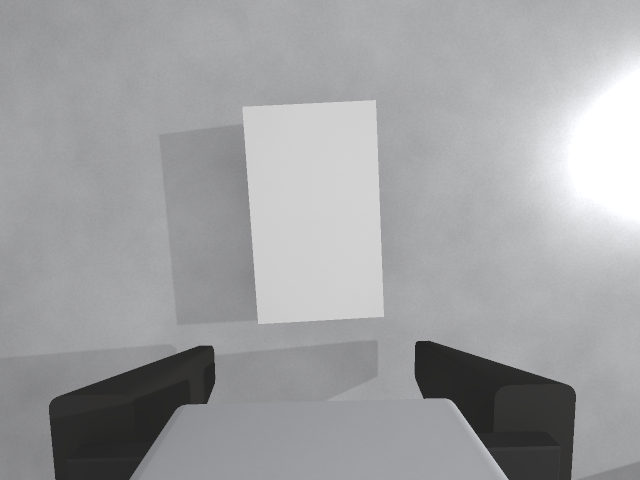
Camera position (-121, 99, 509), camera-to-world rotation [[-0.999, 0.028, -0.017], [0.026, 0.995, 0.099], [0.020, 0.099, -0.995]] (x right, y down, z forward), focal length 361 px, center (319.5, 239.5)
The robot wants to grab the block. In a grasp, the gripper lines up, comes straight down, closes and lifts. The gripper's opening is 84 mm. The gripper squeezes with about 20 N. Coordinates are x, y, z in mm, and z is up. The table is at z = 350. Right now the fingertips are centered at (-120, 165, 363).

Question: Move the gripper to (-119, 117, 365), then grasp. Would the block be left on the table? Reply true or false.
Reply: false
